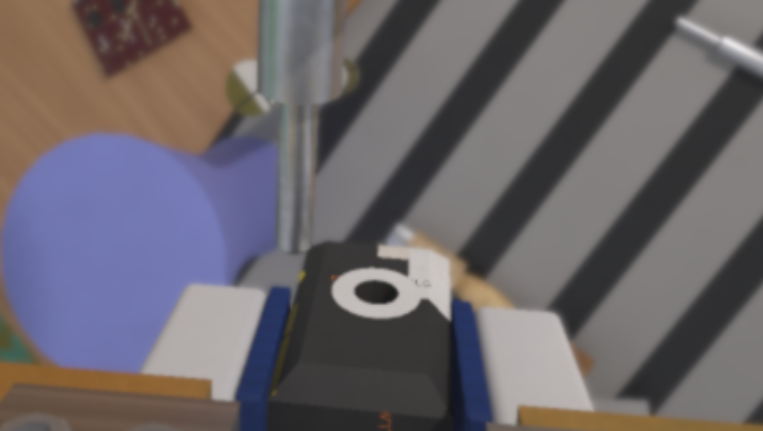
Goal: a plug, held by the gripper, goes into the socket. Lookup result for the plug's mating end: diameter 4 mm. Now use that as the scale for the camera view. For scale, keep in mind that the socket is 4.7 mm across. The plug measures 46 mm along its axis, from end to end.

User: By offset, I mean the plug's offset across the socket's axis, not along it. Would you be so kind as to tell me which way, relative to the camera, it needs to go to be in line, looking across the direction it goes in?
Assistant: Toward the camera
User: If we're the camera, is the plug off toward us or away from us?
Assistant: away from us
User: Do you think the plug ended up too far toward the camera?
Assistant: No
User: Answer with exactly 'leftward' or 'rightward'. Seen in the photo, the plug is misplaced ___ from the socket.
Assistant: leftward
